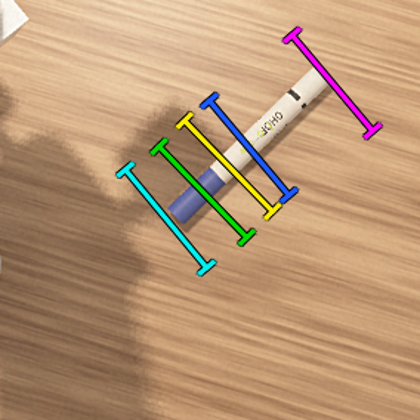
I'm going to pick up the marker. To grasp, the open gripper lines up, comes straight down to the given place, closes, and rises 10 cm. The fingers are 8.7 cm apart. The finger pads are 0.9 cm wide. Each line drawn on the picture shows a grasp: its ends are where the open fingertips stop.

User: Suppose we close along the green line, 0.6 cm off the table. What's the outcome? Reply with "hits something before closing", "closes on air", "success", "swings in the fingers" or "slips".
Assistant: success
